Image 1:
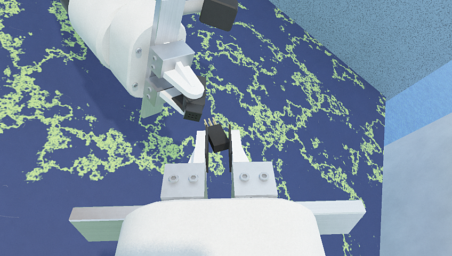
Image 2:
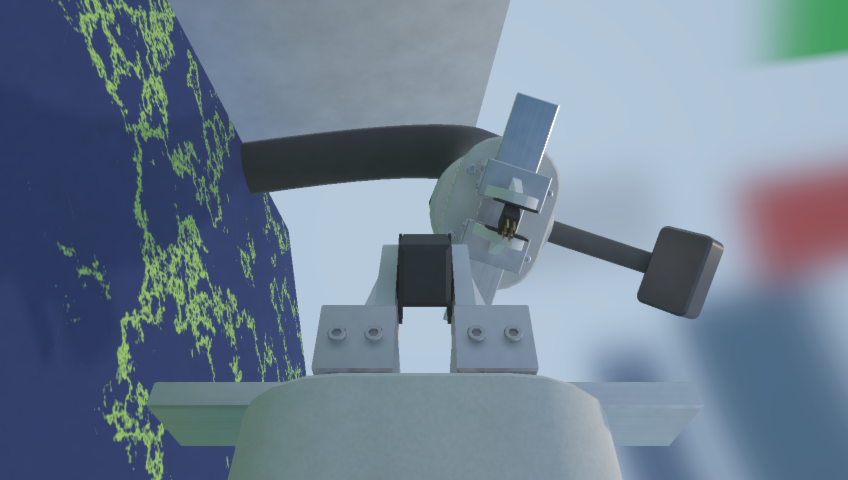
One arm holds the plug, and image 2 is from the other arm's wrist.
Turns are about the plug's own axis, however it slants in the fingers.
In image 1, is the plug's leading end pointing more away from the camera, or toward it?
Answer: away
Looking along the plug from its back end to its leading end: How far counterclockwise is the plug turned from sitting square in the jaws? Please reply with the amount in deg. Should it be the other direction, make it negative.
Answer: 1
